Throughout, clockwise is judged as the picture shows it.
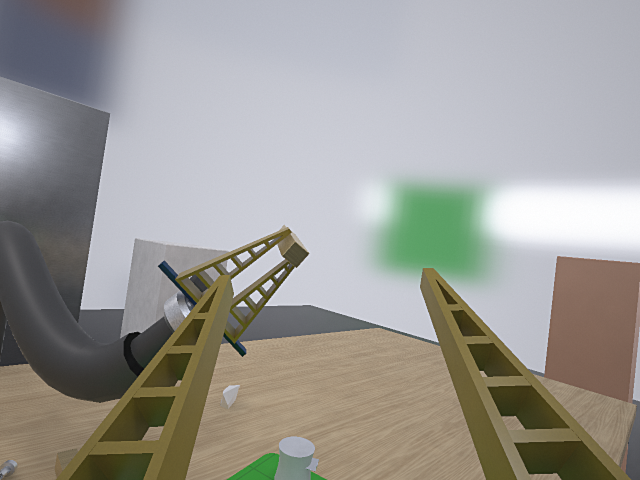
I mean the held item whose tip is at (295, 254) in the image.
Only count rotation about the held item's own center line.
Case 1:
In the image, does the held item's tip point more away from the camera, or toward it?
toward
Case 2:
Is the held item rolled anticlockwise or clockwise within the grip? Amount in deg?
anticlockwise, 11°
